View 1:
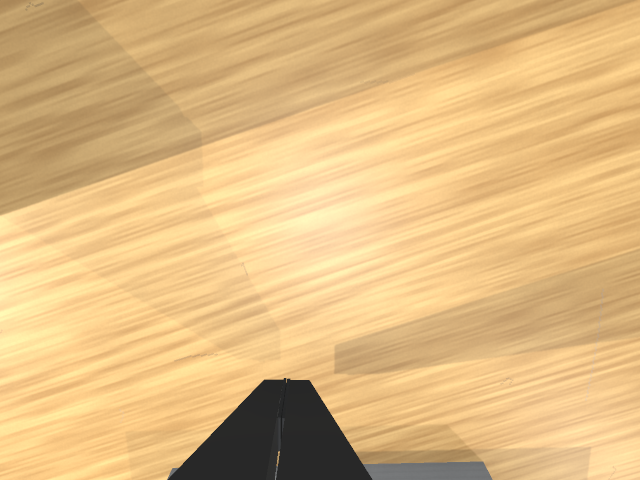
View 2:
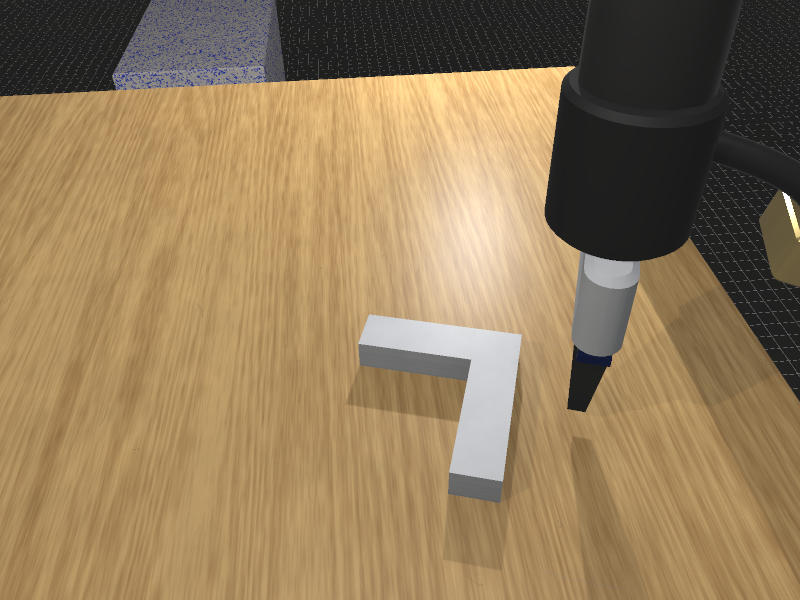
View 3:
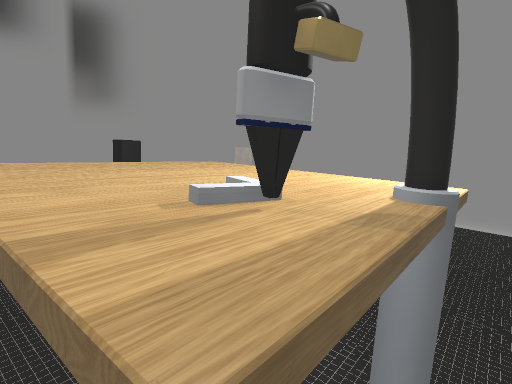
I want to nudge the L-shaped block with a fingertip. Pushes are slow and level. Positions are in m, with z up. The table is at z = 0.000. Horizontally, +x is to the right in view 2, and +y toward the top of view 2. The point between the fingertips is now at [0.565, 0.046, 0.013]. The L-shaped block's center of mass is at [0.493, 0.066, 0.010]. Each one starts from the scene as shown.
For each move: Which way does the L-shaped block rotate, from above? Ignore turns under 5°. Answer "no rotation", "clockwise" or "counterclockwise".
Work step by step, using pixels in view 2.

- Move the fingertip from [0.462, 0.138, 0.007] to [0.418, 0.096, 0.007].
Center of mass: [459, 383]
Path: [410, 312] to [346, 354]
Looking along the push, its line passes 0.074 m right of the center of mass.
Pushing on the right turns it counterclockwise.
Answer: counterclockwise

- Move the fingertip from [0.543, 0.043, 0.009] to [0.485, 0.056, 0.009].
Center of mass: [459, 383]
Path: [541, 409] to [447, 395]
Looking along the push, its line passes 0.012 m left of the center of mass.
Pushing on the left turns it clockwise.
Answer: clockwise

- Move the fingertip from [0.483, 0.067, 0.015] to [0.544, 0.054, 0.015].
Center of mass: [459, 383]
Path: [443, 376] to [541, 390]
The line of the push goes through the center of mass.
That leaves almost no lever to turn it.
Answer: no rotation

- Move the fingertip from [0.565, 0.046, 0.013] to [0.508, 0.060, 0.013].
Center of mass: [459, 383]
Path: [576, 402] to [483, 386]
Looking along the push, its line passes 0.002 m left of the center of mass.
That leaves almost no lever to turn it.
Answer: no rotation

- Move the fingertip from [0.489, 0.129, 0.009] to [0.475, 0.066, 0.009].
Center of mass: [459, 383]
Path: [447, 318] to [431, 384]
Looking along the push, its line passes 0.018 m right of the center of mass.
Pushing on the right turns it counterclockwise.
Answer: counterclockwise

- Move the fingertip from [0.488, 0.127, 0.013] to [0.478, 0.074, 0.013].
Center of mass: [459, 383]
Path: [446, 316] to [434, 370]
Looking along the push, its line passes 0.017 m right of the center of mass.
Pushing on the right turns it counterclockwise.
Answer: counterclockwise
